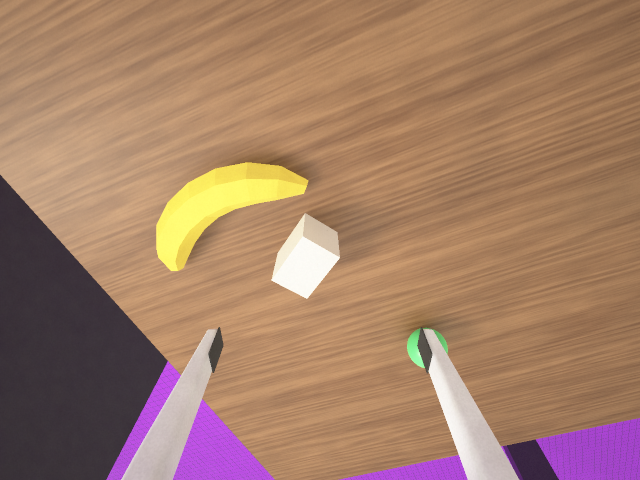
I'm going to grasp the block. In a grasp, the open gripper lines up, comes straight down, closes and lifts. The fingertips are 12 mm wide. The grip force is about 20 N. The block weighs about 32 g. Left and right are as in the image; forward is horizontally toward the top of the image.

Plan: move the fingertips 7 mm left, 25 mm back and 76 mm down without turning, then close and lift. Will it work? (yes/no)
no

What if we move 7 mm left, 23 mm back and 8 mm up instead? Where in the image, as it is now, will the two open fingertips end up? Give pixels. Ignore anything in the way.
[210, 383] and [402, 383]

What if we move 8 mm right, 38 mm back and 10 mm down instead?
[250, 371] and [418, 372]

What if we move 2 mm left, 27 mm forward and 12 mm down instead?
[215, 276] and [415, 276]

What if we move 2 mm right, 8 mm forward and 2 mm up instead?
[222, 326] and [427, 327]
